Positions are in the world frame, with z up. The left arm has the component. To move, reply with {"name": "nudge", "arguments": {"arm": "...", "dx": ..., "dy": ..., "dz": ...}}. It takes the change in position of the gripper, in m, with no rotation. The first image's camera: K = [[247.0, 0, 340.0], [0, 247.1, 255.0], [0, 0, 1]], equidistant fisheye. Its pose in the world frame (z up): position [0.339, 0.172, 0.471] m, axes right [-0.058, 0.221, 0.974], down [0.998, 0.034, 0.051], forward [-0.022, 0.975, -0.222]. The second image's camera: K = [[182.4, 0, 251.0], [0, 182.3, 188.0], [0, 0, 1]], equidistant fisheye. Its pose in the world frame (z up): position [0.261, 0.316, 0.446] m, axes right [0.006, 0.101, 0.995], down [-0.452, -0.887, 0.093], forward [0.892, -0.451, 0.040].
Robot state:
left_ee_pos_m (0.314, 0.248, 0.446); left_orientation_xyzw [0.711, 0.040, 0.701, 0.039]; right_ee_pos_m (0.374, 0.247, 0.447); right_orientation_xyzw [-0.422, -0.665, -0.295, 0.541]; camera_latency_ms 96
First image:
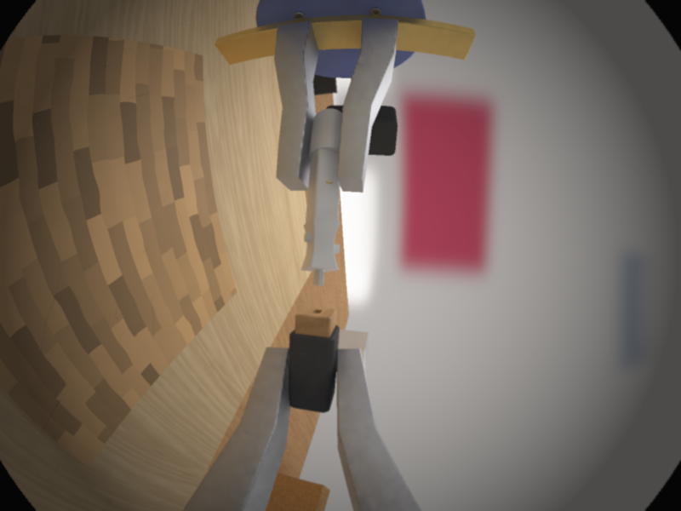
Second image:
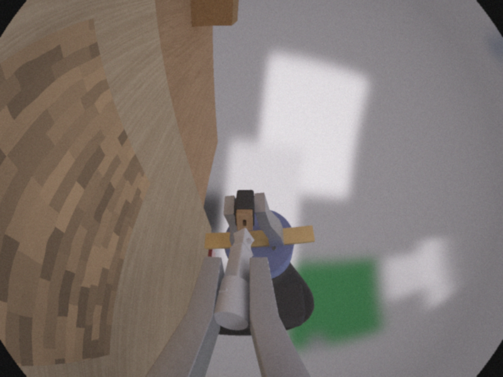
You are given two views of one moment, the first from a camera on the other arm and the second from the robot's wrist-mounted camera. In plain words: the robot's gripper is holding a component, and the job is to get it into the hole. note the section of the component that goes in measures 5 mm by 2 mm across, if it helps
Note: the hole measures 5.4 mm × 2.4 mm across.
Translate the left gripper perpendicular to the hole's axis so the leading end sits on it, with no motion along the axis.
{"name": "nudge", "arguments": {"arm": "left", "dx": 0.000, "dy": 0.001, "dz": 0.000}}
